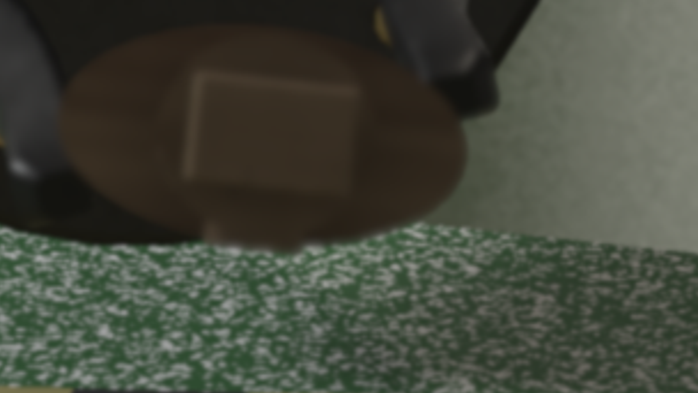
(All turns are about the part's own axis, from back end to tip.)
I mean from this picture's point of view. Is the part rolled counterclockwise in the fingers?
no
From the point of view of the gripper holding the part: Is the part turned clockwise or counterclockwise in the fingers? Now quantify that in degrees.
20° counterclockwise
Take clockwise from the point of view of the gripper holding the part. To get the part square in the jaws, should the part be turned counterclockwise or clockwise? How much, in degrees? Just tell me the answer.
20° clockwise
